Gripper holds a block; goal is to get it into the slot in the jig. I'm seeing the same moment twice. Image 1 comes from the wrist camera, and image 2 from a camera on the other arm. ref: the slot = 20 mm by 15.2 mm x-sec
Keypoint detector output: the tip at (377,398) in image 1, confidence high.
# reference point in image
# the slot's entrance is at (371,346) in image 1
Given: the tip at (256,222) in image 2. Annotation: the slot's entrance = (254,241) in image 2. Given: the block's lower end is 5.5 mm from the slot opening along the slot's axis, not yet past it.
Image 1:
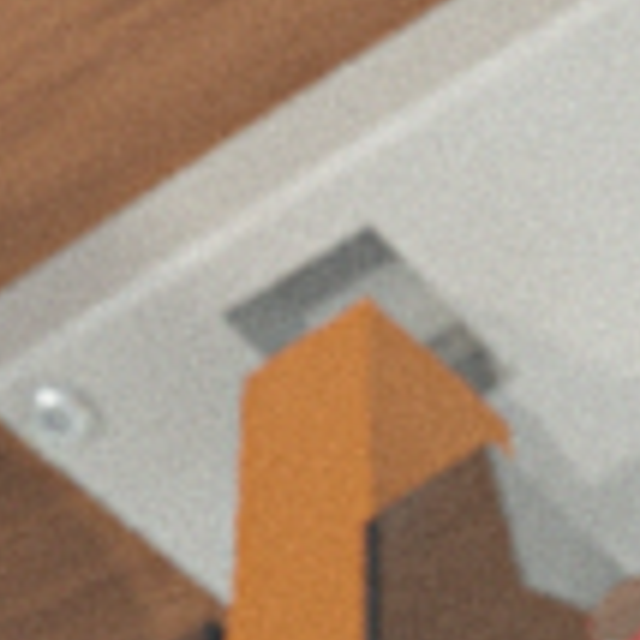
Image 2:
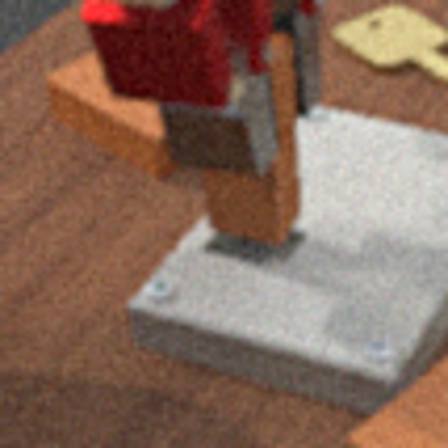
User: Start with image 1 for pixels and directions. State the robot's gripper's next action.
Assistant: Twist the block 3° clockwise, as seen from its back end. Then slide it straight in.
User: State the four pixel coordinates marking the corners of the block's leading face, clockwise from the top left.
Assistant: (241,374), (367,292), (510,421), (387,494)
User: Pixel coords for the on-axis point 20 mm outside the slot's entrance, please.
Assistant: (373,528)
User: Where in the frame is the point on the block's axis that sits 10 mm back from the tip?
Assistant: (379,489)
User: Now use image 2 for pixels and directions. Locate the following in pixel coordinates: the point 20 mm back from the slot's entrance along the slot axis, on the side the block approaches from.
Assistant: (248,168)
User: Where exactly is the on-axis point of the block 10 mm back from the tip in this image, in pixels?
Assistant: (252,186)
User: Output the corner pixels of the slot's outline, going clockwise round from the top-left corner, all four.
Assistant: (231,213), (308,232), (279,271), (200,250)
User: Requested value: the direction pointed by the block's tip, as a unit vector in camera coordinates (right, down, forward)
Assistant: [0.02, 0.76, 0.65]
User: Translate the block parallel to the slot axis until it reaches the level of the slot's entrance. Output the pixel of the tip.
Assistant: (257,242)
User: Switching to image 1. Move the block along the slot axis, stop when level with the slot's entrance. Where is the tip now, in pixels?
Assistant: (377,351)
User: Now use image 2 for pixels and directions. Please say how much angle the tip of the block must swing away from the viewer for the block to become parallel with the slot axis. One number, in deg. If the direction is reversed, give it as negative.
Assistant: 0
